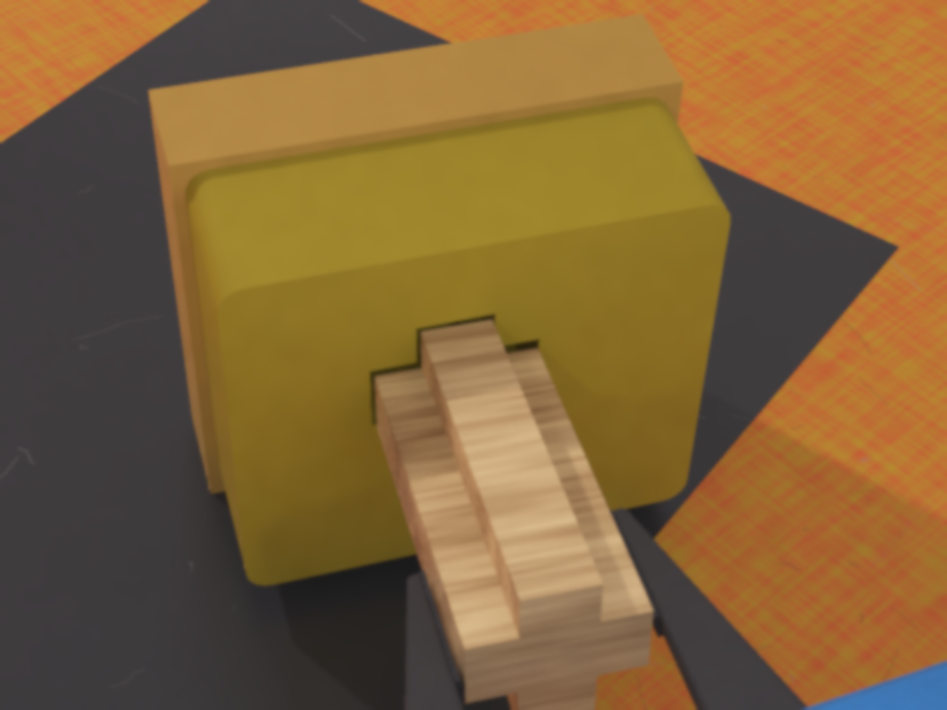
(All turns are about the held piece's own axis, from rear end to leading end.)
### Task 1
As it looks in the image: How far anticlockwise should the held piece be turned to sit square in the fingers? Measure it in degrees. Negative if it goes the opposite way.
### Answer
10
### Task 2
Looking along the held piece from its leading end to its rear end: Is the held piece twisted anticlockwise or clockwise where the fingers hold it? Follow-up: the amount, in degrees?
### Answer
Anticlockwise, 10°
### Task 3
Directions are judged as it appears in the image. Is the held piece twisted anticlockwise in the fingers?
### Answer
No
